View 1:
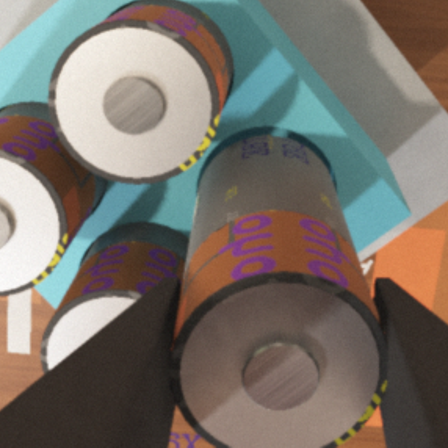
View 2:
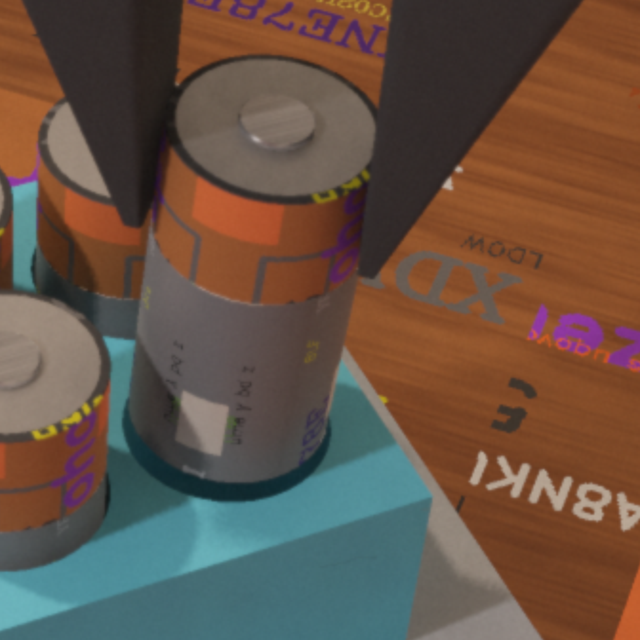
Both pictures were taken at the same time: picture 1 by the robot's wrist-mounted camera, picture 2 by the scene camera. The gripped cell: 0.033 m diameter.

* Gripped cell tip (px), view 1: (266, 200)
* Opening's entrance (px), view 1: (266, 193)
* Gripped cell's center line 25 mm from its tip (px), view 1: (270, 252)
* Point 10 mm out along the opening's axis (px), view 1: (266, 211)
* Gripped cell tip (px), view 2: (227, 408)
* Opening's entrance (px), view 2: (226, 424)
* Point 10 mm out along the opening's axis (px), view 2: (230, 382)
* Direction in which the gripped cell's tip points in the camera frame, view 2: [-0.10, 0.61, 0.79]
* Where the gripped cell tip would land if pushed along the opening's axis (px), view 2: (226, 424)
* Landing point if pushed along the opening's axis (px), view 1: (266, 193)
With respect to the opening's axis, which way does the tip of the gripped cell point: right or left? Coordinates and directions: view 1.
Left
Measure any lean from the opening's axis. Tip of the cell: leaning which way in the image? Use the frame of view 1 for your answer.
Left
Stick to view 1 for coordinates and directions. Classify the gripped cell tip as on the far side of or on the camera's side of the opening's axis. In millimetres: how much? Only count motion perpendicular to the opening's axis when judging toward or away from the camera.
0.1 mm to the far side
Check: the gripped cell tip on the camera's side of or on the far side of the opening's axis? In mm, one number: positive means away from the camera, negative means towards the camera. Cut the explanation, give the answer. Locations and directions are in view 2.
-0.1
